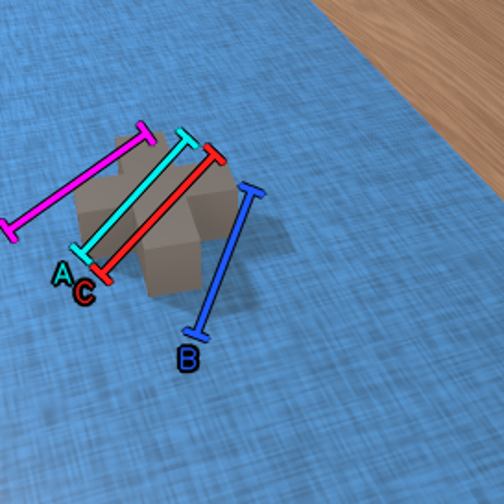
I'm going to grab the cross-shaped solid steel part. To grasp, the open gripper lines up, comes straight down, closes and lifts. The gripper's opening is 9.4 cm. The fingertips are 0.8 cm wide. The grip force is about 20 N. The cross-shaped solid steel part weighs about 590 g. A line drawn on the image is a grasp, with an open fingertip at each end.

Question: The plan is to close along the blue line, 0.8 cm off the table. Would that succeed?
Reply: No
